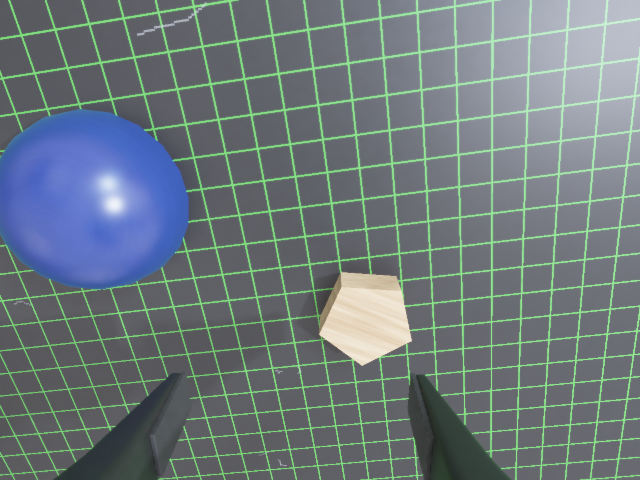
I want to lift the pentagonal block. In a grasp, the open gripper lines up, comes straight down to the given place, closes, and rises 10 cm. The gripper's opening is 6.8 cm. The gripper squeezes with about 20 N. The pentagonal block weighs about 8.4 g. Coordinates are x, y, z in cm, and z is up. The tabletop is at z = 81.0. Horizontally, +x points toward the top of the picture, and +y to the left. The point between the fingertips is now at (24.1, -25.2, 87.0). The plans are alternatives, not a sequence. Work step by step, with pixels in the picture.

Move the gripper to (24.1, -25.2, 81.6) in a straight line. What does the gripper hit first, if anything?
Path of the gripper's tip: (298, 390) to (307, 303)
Height above the table: 6.0 cm to 0.6 cm
After 4.7 cm, a finger hits the pentagonal block at (390, 298).
Answer: The pentagonal block

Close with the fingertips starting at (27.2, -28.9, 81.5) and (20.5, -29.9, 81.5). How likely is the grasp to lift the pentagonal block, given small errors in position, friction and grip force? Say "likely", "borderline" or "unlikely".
Open fingertips: (399, 235) and (411, 373)
Their height above the table: 0.5 cm
Way in: clear.
The fingers overlap it by 0.9 cm from their tips.
Width at the pads: 2.7 cm
Once gripped, the pads press on it about 20° from head-on.
Weight: about 8.4 g
Center of mass: (365, 315), 1.5 cm horizontally from the middle of where it's gripped
The pads can hold that.
Answer: likely
